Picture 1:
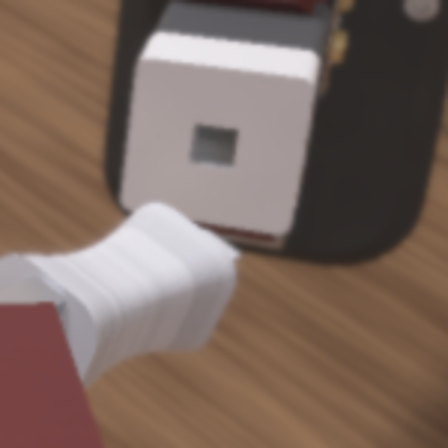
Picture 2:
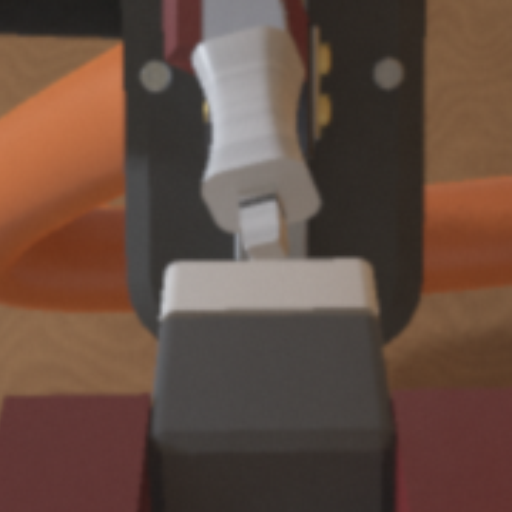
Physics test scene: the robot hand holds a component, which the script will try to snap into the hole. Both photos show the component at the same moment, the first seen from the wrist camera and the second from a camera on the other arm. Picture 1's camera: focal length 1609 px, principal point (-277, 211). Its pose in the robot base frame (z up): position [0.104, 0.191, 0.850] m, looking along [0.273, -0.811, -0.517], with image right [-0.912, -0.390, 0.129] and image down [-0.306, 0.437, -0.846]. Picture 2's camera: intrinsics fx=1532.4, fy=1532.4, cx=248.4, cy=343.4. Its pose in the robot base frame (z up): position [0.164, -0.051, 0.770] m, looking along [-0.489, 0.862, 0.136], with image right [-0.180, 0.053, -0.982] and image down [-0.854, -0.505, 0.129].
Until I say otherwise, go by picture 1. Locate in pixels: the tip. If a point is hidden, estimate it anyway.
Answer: (218, 257)
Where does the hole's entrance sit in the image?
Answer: (213, 146)
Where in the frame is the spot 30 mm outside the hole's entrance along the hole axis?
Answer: (163, 288)
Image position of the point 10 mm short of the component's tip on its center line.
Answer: (142, 289)
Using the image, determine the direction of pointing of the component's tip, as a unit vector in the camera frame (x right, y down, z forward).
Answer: [0.76, -0.22, 0.61]
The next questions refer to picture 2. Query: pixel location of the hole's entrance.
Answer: (270, 350)
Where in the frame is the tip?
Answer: (266, 252)
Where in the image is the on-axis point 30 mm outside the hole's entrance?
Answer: (267, 190)
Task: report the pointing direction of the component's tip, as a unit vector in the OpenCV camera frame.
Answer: [0.07, 0.83, -0.55]
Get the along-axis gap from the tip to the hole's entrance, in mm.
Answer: 23.5
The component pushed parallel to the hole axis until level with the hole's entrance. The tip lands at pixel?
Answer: (268, 386)
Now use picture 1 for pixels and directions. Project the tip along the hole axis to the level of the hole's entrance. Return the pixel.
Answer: (250, 150)
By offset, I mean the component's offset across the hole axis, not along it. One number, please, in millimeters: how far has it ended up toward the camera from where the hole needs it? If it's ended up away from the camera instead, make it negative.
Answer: +0.7 mm
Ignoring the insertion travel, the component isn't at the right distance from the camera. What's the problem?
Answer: It's too close to the camera.
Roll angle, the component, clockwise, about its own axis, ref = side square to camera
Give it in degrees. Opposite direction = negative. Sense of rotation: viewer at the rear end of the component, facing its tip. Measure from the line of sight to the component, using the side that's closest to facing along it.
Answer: -34.6
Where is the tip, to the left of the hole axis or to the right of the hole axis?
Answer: right
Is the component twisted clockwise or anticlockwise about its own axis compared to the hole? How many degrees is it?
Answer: 16.3° clockwise
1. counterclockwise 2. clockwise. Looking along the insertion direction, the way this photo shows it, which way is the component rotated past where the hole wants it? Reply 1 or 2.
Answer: 2
